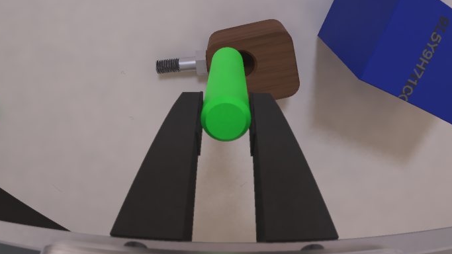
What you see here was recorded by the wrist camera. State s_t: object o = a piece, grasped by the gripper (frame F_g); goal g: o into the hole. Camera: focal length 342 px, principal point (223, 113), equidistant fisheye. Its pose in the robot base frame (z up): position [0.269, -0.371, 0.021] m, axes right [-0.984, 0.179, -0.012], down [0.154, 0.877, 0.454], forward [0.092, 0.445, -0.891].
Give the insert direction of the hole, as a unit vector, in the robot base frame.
[0.00, 0.00, -1.00]
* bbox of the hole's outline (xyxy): [227, 52, 254, 78]
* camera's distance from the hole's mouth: 20.6 cm

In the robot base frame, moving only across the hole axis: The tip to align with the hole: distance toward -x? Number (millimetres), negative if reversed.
+6.0
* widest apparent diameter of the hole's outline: 27 px
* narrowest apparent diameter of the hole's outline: 26 px
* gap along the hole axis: 29.0 mm

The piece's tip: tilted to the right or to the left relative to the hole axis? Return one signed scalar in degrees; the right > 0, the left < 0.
0
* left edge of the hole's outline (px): (227, 66)
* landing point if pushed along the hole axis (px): (227, 46)

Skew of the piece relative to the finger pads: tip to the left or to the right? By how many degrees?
0°
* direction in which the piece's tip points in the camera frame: [0.02, -0.39, 0.92]

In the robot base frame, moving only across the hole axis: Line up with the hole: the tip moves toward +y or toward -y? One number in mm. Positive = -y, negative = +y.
-13.3

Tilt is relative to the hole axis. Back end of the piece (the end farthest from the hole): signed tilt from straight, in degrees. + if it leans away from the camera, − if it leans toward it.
-4°

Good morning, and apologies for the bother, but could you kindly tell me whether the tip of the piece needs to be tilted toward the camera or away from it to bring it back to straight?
Toward

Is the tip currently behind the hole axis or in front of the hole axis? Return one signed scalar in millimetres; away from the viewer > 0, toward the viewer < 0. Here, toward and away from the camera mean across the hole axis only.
-12.5

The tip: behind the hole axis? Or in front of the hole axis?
in front
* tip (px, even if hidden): (227, 61)
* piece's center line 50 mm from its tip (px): (226, 95)
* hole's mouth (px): (241, 65)
